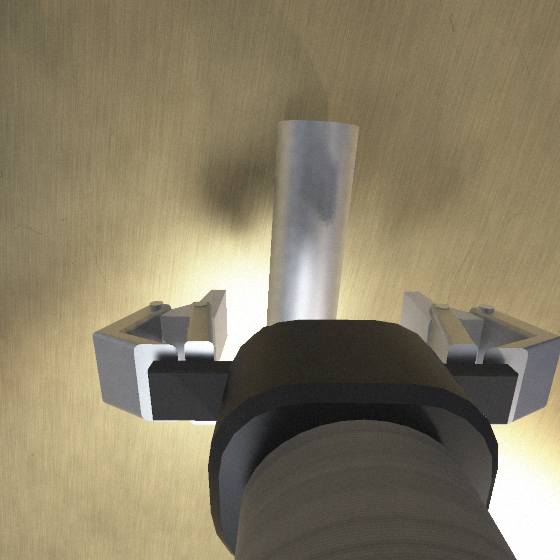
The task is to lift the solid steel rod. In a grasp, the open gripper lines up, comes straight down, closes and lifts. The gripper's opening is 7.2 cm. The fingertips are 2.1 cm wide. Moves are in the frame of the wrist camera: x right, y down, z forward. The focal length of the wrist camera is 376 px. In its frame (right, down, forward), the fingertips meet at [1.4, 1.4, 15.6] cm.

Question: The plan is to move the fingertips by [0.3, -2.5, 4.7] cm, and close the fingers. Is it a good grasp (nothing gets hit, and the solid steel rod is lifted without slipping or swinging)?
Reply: Yes

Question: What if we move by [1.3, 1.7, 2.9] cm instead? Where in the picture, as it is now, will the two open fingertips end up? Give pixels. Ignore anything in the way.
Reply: [261, 342] and [408, 343]

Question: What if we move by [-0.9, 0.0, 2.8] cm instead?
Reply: [217, 308] and [365, 309]

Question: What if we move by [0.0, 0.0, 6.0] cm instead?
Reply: [241, 304] and [367, 305]

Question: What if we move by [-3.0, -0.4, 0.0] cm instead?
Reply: [153, 304] and [328, 306]

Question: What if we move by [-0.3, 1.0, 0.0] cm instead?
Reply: [220, 336] and [394, 338]

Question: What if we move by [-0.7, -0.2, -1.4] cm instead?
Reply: [203, 310] and [394, 312]

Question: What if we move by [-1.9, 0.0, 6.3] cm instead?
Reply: [210, 303] and [334, 305]
